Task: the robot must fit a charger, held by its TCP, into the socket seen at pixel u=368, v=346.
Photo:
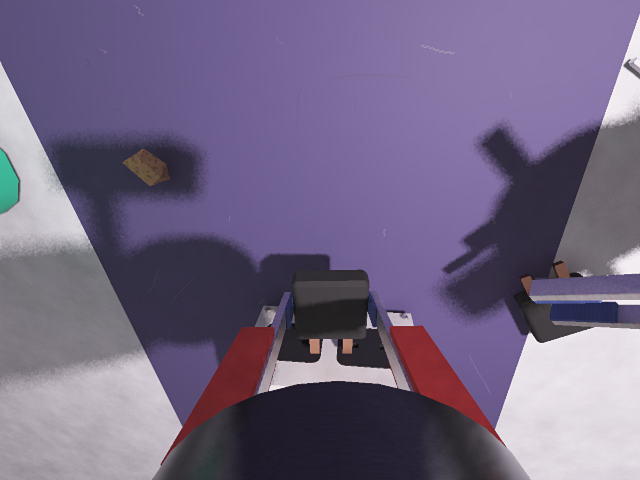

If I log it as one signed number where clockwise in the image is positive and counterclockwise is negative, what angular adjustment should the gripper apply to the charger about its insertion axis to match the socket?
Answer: 6°
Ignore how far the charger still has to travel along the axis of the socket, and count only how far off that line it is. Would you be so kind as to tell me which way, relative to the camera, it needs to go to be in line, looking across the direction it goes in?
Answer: Away from the camera
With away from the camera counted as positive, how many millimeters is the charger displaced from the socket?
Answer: -11.4 mm
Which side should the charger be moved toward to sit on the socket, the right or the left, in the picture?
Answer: right
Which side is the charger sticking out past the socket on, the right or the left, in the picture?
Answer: left
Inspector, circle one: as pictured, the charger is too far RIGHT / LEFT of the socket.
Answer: Left
